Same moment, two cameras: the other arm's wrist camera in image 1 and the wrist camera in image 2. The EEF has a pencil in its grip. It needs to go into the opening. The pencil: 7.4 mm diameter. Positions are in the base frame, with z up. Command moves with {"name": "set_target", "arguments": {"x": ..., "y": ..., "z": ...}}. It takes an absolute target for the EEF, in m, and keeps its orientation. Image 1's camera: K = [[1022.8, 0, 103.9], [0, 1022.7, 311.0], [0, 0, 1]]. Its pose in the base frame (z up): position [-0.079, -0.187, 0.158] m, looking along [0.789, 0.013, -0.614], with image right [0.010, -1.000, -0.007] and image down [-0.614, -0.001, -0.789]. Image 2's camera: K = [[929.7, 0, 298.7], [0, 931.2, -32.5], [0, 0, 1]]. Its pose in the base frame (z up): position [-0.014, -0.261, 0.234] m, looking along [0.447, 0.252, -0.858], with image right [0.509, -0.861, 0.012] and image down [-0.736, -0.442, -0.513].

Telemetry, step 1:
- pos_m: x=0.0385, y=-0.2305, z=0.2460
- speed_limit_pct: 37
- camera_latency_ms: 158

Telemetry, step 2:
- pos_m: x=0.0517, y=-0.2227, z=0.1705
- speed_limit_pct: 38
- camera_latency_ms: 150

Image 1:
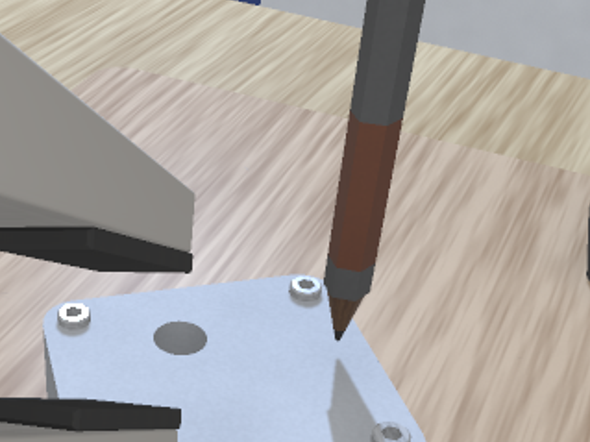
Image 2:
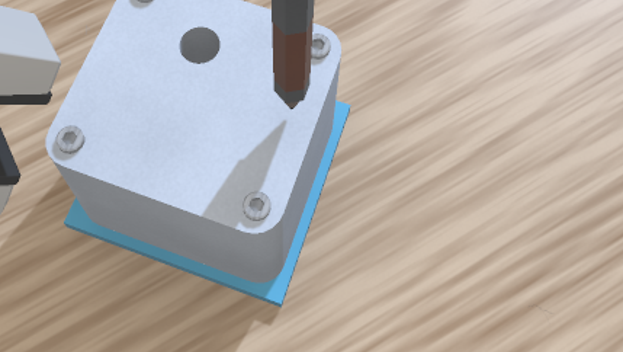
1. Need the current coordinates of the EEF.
x=0.0517, y=-0.2227, z=0.1705
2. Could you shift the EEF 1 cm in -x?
{"name": "set_target", "arguments": {"x": 0.0417, "y": -0.2227, "z": 0.1705}}
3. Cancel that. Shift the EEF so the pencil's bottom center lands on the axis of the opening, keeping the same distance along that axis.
{"name": "set_target", "arguments": {"x": 0.0548, "y": -0.1972, "z": 0.1705}}
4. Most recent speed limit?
38%
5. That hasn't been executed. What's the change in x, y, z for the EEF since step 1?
x=0.0132, y=0.0078, z=-0.0755
